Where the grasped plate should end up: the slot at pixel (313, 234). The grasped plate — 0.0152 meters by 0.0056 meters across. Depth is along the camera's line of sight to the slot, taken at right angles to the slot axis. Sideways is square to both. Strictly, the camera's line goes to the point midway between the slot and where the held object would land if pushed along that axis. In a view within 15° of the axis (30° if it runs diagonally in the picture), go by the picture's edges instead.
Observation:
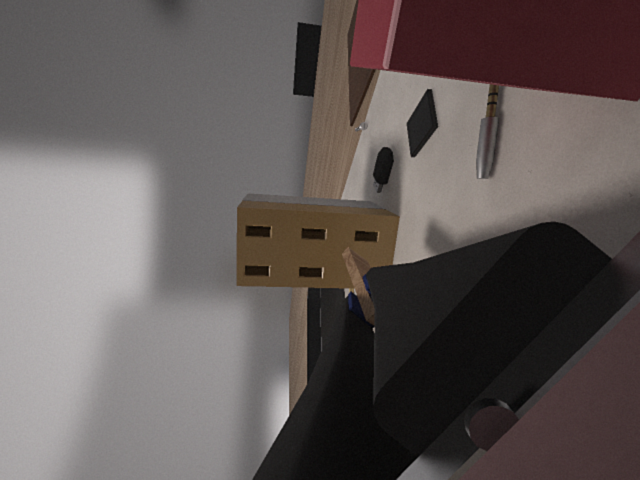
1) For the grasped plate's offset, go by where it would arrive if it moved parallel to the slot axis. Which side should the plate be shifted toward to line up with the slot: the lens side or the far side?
the lens side
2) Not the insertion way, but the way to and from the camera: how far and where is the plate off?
12.4 mm too far from the camera
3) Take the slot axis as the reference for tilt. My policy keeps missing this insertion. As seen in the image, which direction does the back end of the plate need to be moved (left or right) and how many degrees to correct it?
Right, 6 degrees
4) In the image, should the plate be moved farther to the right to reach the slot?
No
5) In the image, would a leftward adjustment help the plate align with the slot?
Yes
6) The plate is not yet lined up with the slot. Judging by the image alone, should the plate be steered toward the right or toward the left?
Toward the left
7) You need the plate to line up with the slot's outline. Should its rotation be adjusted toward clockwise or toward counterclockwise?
It should be adjusted toward counterclockwise.
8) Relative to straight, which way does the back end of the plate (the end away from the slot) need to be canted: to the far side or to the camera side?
Camera side
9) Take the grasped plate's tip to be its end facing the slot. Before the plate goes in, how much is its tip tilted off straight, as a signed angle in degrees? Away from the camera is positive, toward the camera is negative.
-8°
